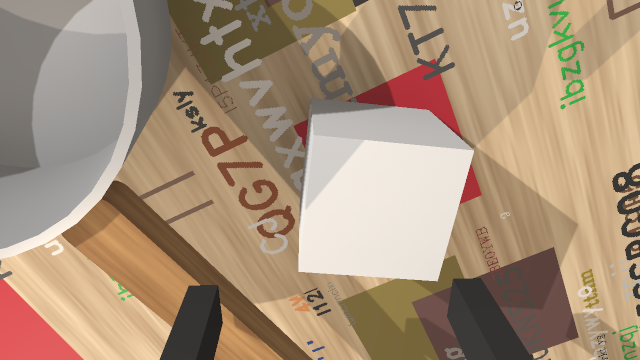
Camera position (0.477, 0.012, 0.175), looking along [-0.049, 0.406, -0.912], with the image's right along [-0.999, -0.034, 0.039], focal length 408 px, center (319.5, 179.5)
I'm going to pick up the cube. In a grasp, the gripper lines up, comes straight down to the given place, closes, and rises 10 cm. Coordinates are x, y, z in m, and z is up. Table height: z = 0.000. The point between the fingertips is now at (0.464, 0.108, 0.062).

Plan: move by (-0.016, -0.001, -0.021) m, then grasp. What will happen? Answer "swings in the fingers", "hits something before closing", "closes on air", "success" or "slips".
success
